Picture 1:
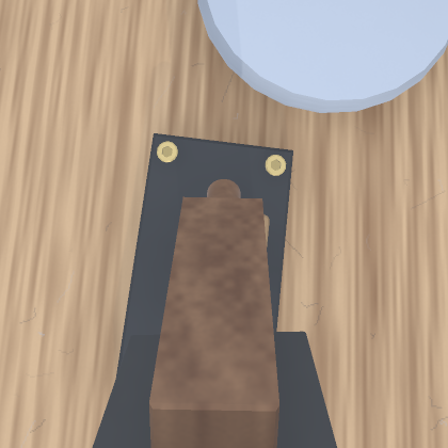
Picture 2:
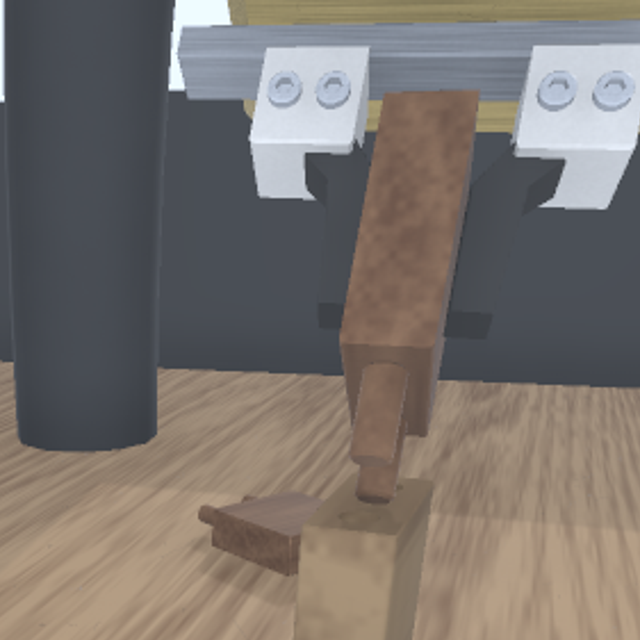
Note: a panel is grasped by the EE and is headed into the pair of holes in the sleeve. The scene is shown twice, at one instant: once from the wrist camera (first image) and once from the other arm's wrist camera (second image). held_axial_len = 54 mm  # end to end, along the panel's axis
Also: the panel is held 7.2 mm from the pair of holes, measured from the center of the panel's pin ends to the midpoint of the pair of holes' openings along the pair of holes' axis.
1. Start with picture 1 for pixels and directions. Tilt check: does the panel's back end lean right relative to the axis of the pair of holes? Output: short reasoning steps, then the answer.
Tip at [223, 235]
30 mm back along its center line: [218, 355]
If it were straight, that would be at [225, 251]
The difference has a component of 6.0 px left
At about 6.45 px/mm, that's 6.0 / 6.45 = 0.9 mm
Its back end leans asin(0.9 / 30) = 2° that way, so its tip points right
Final answer: no
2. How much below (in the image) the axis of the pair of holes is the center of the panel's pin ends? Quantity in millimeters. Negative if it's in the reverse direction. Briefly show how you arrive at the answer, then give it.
Tip at [223, 235], pair of holes at [224, 298]
Gap along the axis ≈ 7.2 mm
Pushed straight in, it lands at [222, 232]
Its miss has a component of 66.4 px up in the image
Scale that way ≈ 4.84 px/mm
Offset = 66.4 / 4.84 = 13.7 mm
Final answer: -13.7
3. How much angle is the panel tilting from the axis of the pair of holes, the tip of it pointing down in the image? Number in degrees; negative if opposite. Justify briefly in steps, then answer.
Tip at [223, 235]
30 mm back along its center line: [218, 355]
If it were straight, that would be at [225, 251]
The difference has a component of 110.6 px down in the image
At about 6.93 px/mm, that's 110.6 / 6.93 = 16.0 mm
Its back end leans asin(16.0 / 30) = 32° that way, so its tip points up in the image
Final answer: -32
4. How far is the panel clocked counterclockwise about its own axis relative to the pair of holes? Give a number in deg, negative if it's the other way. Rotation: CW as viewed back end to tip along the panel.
6
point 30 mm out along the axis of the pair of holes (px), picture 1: [227, 335]
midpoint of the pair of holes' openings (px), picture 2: [372, 501]
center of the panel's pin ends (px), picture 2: [371, 481]
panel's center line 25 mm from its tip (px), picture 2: [398, 334]
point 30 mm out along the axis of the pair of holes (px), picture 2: [391, 323]
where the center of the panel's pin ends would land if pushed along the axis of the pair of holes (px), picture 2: [367, 524]
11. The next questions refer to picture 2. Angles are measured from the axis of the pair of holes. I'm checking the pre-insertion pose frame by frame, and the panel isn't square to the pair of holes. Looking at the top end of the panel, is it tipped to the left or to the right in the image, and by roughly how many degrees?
To the right, about 4°
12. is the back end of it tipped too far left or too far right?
right
